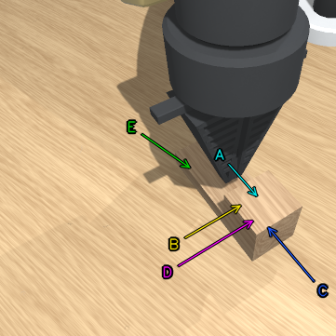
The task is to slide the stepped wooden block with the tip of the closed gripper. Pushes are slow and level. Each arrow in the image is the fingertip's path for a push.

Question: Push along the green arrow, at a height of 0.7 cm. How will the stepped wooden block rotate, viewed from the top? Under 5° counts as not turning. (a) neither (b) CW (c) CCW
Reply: a

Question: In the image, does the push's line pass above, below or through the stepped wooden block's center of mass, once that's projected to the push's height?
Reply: Through it

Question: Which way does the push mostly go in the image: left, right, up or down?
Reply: right

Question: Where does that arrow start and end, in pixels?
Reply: From (142, 134) to (189, 167)
